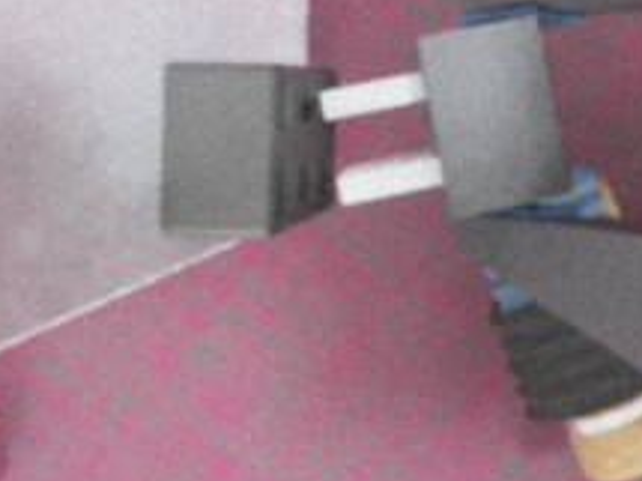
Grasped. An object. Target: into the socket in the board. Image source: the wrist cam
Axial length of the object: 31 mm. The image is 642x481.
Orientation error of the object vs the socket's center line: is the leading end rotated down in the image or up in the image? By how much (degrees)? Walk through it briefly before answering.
Leading end at (337, 144)
30 mm back along its center line: (529, 105)
If it were straight, that would be at (534, 149)
The difference has a component of 44.3 px up in the image
At about 6.55 px/mm, that's 44.3 / 6.55 = 6.8 mm
Its back end leans asin(6.8 / 30) = 13° that way, so its leading end points down in the image
Answer: down, 13°
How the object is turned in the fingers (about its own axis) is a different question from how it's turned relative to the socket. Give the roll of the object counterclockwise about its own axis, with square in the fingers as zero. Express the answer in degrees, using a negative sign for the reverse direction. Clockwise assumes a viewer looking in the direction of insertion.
2
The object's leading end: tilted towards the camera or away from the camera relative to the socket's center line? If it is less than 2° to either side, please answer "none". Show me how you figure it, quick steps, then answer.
If it were straight, the object would be seen about 76° from end-on
It's seen about 87° from end-on
Its back end leans 87 - 76 = 11° away from the camera, so its leading end points towards the camera
Answer: towards
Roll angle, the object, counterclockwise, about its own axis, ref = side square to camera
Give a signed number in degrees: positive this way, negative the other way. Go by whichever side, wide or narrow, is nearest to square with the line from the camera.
2
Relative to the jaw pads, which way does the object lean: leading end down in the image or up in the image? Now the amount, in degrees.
down, 13°
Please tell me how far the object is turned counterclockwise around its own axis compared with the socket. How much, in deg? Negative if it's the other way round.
0
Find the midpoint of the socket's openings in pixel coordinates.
(307, 144)
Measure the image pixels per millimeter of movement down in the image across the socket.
6.6
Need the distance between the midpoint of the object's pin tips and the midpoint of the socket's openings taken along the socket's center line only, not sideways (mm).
4.6 mm
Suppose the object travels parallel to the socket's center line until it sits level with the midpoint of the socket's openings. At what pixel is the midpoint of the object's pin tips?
(307, 144)
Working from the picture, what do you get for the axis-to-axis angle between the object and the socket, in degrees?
16°
